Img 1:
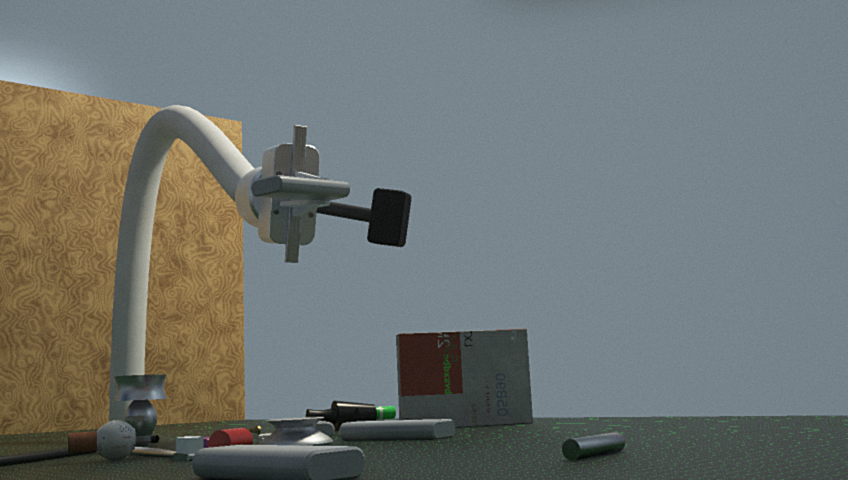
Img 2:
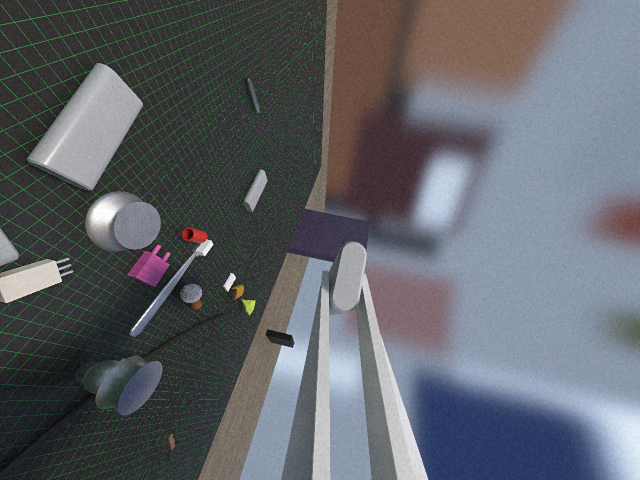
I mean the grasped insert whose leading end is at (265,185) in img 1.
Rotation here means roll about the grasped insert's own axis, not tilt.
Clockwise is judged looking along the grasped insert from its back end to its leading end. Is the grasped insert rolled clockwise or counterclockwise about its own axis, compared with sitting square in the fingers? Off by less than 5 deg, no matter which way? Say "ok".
clockwise
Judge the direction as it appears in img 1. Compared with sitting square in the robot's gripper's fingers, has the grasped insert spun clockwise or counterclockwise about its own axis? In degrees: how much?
counterclockwise, 10 deg
